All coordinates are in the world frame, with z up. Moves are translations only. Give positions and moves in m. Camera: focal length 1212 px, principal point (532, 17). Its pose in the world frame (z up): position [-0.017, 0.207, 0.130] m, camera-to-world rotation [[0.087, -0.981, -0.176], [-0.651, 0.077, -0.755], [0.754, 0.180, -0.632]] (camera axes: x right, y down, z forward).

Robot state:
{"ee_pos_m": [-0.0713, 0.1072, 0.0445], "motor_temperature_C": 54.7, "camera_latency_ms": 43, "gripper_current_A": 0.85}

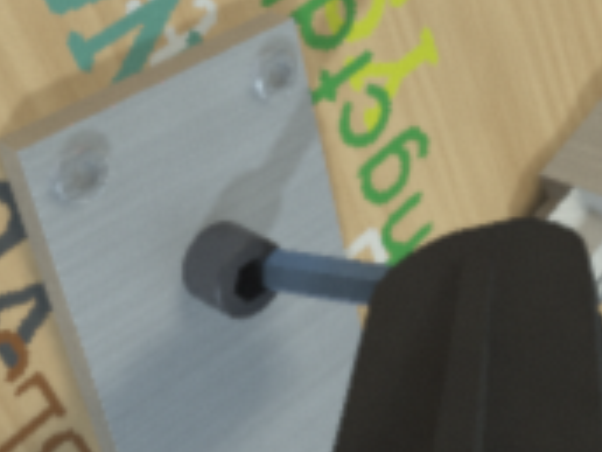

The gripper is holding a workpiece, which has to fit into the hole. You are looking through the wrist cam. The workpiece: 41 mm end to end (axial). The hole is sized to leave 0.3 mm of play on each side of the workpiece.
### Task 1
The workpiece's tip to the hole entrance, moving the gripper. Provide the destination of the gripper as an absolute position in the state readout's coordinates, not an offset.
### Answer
[-0.0726, 0.1093, 0.0427]

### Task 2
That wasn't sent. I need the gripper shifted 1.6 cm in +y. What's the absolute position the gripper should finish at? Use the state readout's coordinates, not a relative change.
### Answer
[-0.0713, 0.1232, 0.0445]
